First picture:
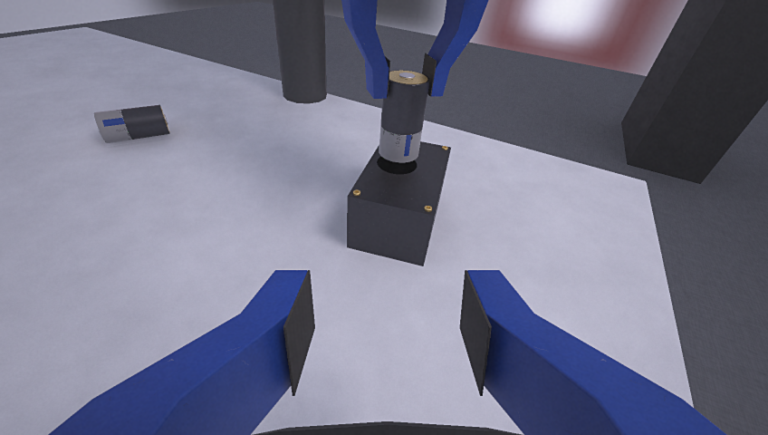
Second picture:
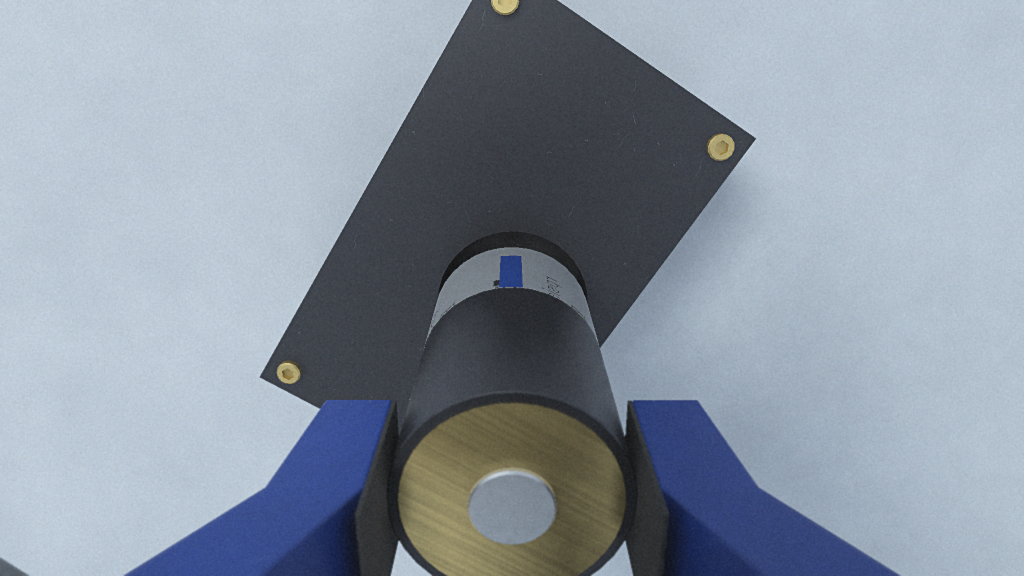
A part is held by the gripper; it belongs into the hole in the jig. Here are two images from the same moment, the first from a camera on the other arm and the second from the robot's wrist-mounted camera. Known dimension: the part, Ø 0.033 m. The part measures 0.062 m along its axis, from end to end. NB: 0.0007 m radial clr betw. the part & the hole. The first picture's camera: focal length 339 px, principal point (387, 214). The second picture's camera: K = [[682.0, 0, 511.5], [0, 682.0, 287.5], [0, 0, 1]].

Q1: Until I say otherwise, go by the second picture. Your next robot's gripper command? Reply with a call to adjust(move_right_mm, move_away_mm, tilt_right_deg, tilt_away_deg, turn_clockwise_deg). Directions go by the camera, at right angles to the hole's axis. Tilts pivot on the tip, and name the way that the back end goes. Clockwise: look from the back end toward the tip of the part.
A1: adjust(0.2, 0.3, 0, 0, 0)
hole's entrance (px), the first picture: (397, 163)
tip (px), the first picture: (398, 152)
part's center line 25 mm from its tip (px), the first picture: (401, 124)
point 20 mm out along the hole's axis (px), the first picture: (399, 142)
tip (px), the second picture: (511, 320)
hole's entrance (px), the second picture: (512, 303)
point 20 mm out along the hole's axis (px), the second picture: (512, 340)
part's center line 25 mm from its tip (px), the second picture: (511, 374)
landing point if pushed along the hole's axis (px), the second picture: (511, 302)
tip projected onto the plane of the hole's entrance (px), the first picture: (397, 163)
